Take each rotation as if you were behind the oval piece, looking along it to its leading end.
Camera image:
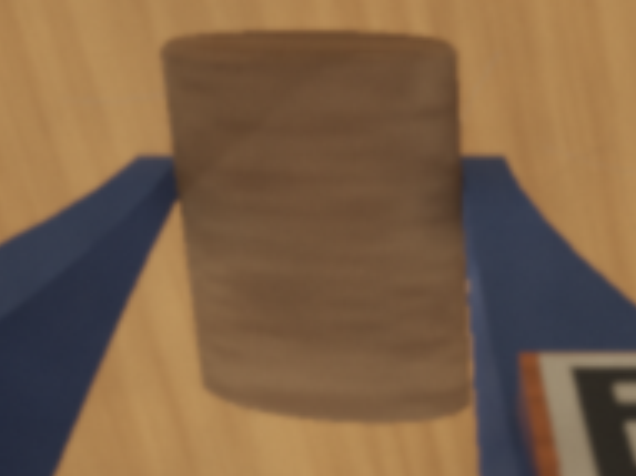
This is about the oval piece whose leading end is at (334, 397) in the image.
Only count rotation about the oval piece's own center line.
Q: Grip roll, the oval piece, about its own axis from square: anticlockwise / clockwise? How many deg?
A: Clockwise, 14°
